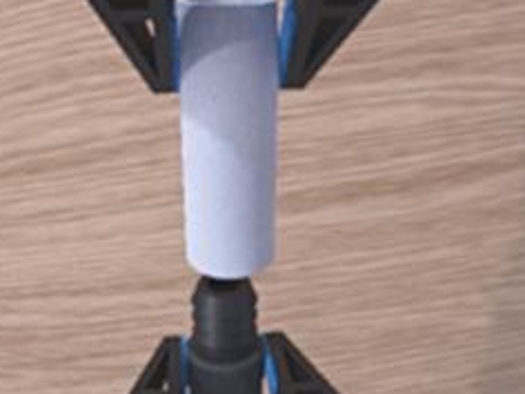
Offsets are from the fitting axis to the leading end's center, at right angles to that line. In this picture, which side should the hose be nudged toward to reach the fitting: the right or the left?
It should be nudged toward the left.

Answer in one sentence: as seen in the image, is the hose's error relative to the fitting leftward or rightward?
Its error is rightward.

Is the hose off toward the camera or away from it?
toward

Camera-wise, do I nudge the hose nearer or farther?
farther

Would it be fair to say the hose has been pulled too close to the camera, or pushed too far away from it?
pulled
